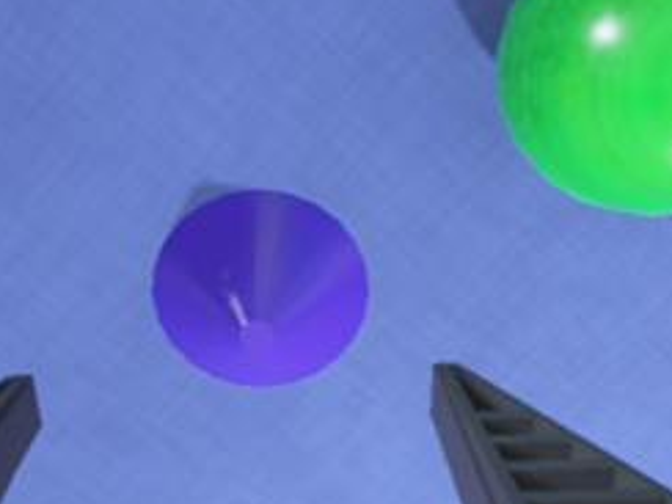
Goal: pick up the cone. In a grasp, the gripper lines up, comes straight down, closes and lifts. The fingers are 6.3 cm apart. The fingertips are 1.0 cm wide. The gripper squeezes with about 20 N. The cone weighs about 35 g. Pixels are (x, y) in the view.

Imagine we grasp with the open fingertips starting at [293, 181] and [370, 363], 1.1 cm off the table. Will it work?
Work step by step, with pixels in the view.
Way in: clear.
The fingers overlap it by 0.3 cm from their tips.
They meet a corner or a slope.
That's too steep for friction to hold.
Answer: No.
